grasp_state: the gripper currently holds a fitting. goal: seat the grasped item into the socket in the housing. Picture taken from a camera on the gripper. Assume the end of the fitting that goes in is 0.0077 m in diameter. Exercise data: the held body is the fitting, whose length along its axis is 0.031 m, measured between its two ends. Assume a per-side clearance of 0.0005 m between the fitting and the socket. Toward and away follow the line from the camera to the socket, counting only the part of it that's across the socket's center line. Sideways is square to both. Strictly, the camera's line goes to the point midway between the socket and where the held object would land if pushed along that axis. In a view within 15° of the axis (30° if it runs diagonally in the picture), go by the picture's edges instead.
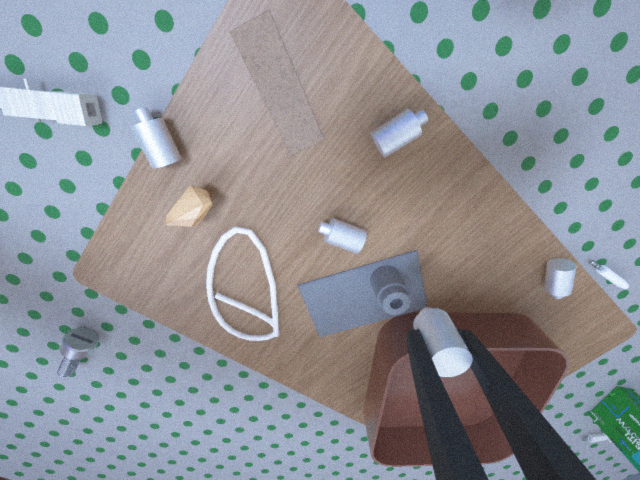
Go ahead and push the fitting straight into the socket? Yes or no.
No. Tilt the fitting's tail end 2° right, pivoting on its tip. Move the fitting 13.3 mm left and 26.8 mm away from the camera. Then guide it straight in.
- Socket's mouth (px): (396, 304)
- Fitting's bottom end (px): (426, 313)
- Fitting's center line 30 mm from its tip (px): (450, 361)
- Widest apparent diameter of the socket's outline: 13 px
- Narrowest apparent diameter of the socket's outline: 10 px
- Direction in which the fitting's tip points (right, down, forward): [0.00, -0.45, 0.90]
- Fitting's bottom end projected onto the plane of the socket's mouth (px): (401, 266)
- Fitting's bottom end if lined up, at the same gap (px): (419, 355)
